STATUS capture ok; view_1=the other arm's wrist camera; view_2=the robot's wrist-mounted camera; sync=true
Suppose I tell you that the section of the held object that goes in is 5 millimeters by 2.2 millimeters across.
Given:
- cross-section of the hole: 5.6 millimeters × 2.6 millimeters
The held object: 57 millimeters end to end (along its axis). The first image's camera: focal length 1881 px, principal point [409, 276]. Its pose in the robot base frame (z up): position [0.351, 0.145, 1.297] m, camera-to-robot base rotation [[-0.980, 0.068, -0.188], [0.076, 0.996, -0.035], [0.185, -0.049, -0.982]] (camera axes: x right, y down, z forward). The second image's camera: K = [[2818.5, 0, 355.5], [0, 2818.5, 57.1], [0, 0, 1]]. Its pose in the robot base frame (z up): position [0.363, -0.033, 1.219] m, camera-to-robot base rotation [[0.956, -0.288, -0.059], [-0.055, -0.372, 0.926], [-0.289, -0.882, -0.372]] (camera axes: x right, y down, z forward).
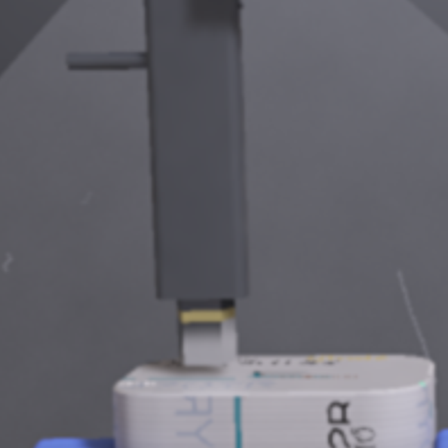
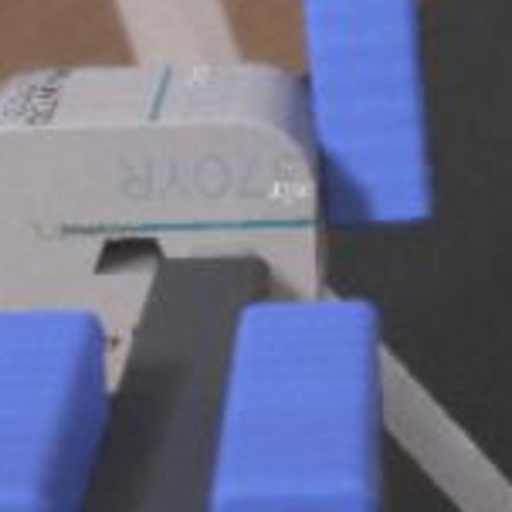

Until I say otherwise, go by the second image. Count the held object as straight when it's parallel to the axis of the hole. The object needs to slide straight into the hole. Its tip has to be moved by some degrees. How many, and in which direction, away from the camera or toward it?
2 degrees, toward the camera.

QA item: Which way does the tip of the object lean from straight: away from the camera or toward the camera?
The tip leans 2° away from the camera.

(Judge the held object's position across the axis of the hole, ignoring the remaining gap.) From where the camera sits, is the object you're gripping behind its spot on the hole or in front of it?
In front

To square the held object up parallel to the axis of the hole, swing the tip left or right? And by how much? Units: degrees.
left, 1°

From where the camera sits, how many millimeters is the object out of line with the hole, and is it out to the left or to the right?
6 mm, to the right

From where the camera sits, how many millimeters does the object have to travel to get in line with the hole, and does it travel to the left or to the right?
6 mm, to the left
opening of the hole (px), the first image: [277, 373]
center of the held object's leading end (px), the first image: [205, 363]
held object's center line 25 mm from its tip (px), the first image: [195, 68]
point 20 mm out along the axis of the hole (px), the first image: [270, 138]
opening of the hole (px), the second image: [131, 255]
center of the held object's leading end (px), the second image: [218, 258]
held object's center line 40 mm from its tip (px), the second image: [170, 455]
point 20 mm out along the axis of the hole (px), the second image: [102, 354]
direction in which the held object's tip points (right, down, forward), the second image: [0.02, -0.21, 0.98]
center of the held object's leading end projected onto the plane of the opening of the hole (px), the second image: [219, 254]
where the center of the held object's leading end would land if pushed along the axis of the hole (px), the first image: [206, 374]

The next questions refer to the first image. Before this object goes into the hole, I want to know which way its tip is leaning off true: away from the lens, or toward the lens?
Away from the lens

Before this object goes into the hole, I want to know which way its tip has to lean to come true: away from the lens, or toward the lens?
Toward the lens
